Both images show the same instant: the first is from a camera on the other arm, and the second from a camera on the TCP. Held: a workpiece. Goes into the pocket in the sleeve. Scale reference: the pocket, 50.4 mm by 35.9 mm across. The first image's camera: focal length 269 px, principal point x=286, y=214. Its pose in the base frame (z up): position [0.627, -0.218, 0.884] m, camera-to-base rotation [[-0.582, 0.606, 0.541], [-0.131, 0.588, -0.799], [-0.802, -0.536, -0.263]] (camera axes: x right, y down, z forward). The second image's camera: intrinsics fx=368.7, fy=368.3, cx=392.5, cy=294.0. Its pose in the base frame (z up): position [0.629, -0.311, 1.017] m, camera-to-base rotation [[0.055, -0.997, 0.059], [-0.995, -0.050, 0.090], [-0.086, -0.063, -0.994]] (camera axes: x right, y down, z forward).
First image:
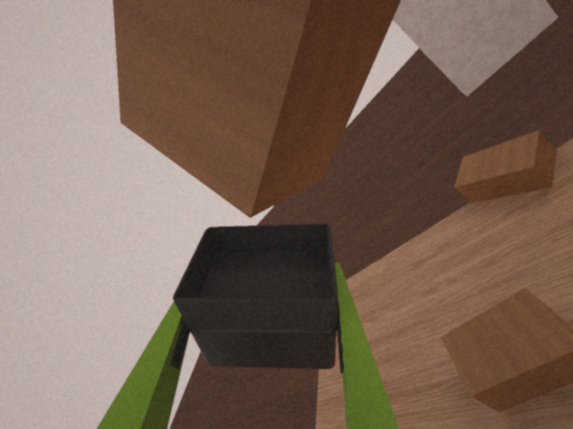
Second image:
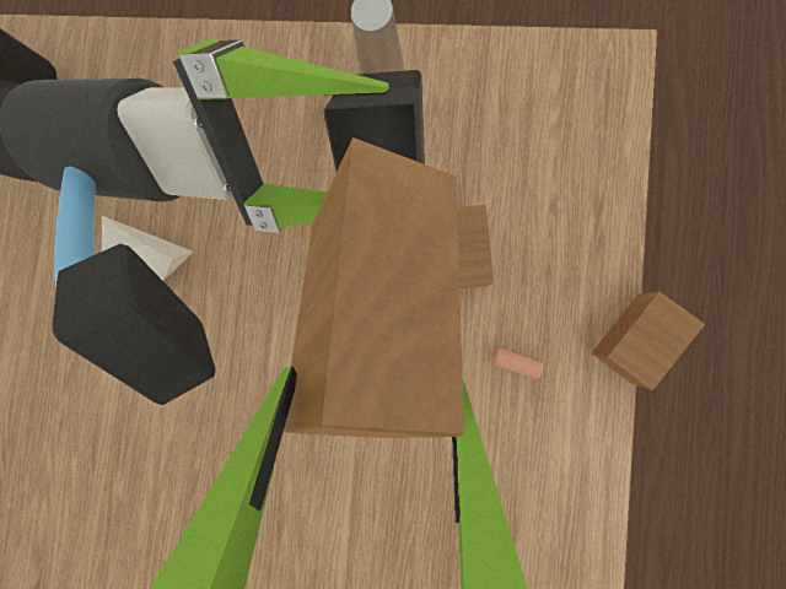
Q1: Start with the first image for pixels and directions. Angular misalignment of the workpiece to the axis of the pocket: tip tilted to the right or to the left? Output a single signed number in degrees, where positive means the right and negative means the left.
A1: -21

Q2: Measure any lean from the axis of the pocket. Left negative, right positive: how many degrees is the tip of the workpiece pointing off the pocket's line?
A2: -21°

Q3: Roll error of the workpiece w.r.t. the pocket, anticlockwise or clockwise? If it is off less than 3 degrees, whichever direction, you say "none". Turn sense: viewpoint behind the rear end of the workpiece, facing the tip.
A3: Clockwise

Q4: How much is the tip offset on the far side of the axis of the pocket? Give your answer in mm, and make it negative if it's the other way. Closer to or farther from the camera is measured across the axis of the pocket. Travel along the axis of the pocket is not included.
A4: 7

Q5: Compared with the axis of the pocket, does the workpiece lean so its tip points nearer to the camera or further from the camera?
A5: Further

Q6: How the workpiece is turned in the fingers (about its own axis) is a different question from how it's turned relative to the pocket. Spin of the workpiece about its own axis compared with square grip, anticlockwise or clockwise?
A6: Clockwise

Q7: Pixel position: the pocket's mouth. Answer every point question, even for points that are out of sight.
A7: x=260, y=256

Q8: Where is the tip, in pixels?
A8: x=227, y=154

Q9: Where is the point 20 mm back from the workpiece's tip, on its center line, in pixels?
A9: x=240, y=85

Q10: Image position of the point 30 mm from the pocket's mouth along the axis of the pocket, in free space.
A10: x=245, y=184

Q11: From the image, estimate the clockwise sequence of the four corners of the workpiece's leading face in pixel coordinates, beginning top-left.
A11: x=124, y=125, x=215, y=117, x=319, y=180, x=249, y=217

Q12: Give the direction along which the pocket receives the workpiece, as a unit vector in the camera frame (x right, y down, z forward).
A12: [0.09, 0.81, 0.58]

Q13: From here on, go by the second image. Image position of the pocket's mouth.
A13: x=376, y=166

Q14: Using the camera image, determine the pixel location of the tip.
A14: x=376, y=200

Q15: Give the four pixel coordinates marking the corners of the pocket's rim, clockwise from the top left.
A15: x=325, y=109, x=413, y=103, x=419, y=213, x=347, y=215

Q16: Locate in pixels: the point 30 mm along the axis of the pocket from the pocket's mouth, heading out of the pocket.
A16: x=366, y=202

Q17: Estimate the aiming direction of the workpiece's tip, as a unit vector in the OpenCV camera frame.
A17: [0.04, -0.92, 0.39]

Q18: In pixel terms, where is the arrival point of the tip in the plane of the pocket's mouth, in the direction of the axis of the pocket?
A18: x=387, y=154

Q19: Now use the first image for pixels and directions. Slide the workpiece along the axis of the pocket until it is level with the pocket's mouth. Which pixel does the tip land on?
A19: x=248, y=246

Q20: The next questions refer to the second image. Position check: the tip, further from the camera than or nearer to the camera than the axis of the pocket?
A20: Nearer

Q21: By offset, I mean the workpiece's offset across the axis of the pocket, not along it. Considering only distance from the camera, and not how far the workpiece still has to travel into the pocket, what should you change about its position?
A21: Move it farther from the camera

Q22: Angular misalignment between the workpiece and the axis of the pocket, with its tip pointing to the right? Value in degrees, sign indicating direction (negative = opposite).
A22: -8

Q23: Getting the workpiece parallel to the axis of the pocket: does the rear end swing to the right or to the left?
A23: Left
